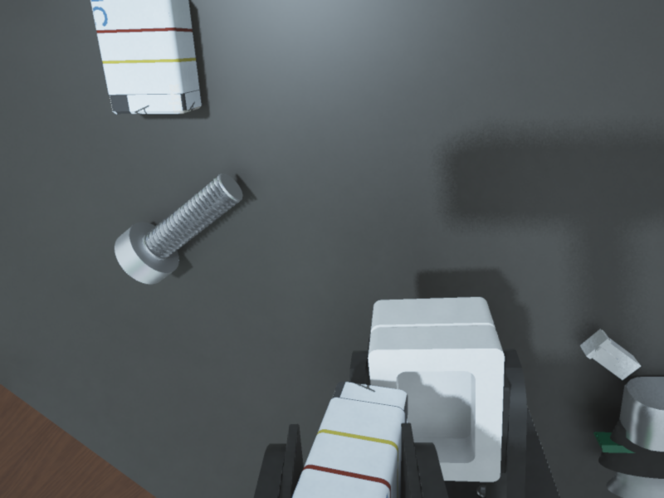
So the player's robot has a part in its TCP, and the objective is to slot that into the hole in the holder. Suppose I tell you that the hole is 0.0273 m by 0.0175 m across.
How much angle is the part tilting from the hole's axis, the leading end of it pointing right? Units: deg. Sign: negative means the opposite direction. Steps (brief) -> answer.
Leading end at (373, 427)
10 mm back along its center line: (364, 460)
If it were straight, that would be at (370, 461)
The difference has a component of 6.4 px left
At about 4.65 px/mm, that's 6.4 / 4.65 = 1.4 mm
Its rear end leans asin(1.4 / 10) = 8° that way, so its leading end points right
Final answer: +8

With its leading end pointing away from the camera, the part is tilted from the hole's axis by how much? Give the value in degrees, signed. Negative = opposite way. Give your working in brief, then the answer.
If it were straight, the part would be seen about 44° from end-on
It's seen about 45° from end-on
Its rear end leans 45 - 44 = 1° away from the camera, so its leading end points toward the camera
Final answer: -1

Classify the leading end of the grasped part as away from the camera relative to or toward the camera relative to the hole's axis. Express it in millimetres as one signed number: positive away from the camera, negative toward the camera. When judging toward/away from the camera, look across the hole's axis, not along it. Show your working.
Leading end at (373, 427), hole at (436, 419)
Gap along the axis ≈ 2.9 mm
Pushed straight in, it lands at (373, 418)
Its miss has a component of 2.6 px away from the camera
Scale that way ≈ 3.29 px/mm
Offset = 2.6 / 3.29 = 0.8 mm
Final answer: +0.8

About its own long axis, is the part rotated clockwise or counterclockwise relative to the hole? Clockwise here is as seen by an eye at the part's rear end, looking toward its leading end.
clockwise

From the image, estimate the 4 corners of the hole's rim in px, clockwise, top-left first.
(395, 371), (475, 371), (475, 463), (401, 461)

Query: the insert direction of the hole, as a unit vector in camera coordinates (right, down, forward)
[0.14, -0.40, 0.91]

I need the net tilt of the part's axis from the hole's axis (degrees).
8 degrees
